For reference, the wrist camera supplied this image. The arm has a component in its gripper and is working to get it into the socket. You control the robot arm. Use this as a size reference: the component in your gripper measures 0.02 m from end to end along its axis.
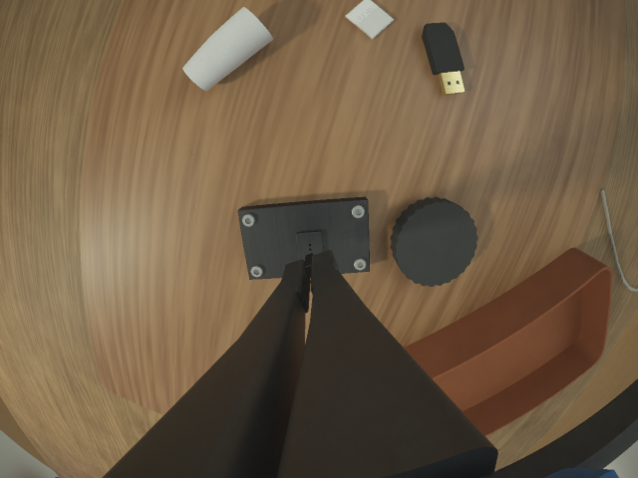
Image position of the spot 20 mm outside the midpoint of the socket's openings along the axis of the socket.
(308, 262)
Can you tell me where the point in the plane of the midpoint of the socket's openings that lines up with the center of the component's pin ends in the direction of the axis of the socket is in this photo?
(312, 247)
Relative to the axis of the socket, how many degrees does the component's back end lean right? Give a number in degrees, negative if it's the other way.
0
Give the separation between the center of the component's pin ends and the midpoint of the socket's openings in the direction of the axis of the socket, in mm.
9.6 mm
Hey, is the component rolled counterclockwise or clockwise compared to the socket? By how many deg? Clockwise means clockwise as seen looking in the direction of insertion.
Hard to tell from this view: probably between 9 deg clockwise and 31 deg counterclockwise. I'd look again from closer, or from another side.
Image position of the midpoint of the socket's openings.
(310, 247)
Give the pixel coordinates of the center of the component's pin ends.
(311, 254)
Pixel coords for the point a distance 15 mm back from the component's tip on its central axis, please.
(310, 267)
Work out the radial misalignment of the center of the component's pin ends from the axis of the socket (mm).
1.1 mm
